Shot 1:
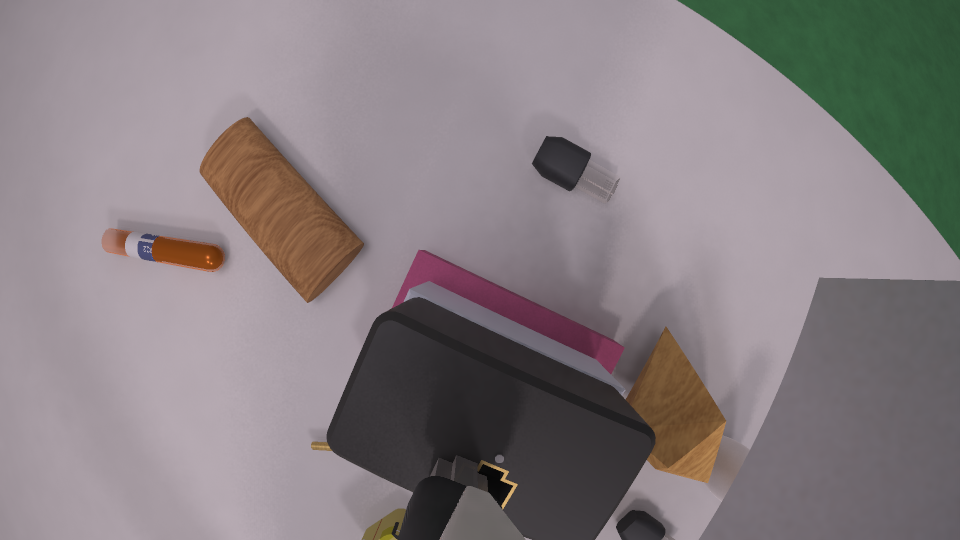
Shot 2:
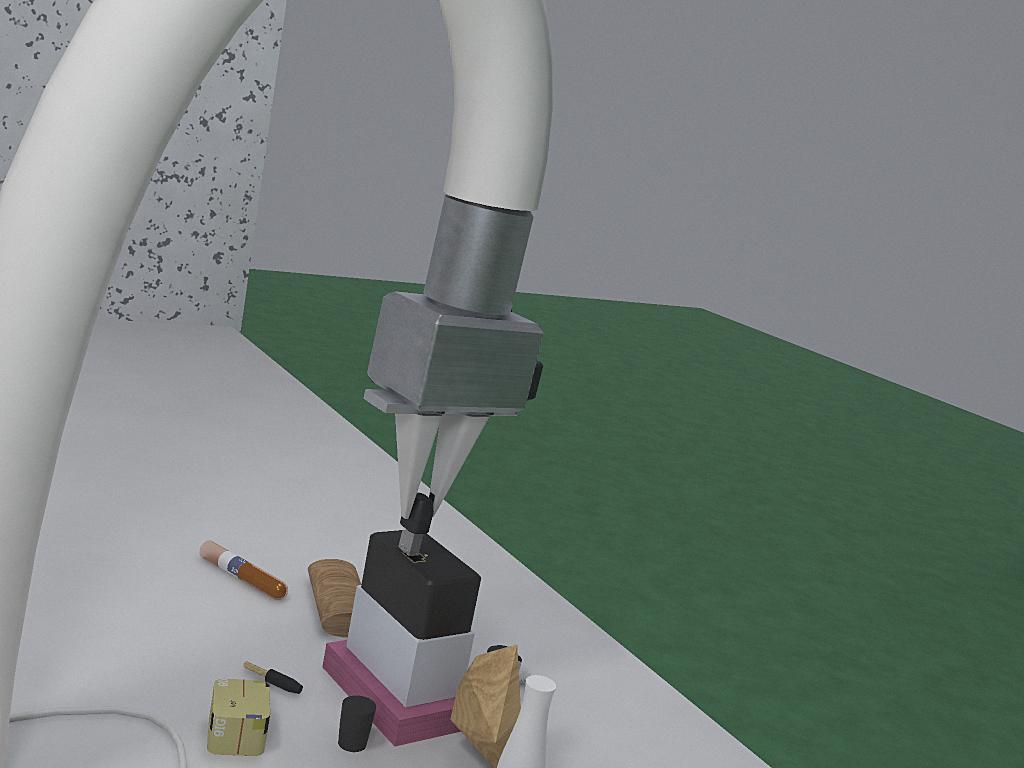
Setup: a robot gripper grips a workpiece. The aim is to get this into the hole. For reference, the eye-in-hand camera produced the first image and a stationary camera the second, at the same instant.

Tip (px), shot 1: (457, 478)
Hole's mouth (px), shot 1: (482, 487)
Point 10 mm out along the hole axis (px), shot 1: (481, 510)
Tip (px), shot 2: (408, 551)
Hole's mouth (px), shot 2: (413, 557)
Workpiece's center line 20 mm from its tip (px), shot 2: (415, 520)
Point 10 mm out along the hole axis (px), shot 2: (416, 541)
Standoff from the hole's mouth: 0.5 mm
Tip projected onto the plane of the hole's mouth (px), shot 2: (407, 552)
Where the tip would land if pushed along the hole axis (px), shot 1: (457, 477)
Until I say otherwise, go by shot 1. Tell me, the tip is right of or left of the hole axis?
Left
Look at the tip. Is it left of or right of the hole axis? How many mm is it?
5.9 mm left
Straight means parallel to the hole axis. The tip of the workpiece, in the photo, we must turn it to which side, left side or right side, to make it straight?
right
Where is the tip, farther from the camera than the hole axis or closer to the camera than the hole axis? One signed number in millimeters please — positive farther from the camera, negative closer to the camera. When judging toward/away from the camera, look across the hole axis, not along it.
-2.0
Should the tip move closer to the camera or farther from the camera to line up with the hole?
Farther
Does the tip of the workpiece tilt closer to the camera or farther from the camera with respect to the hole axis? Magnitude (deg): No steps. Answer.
3° farther
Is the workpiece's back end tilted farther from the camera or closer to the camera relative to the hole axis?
Closer
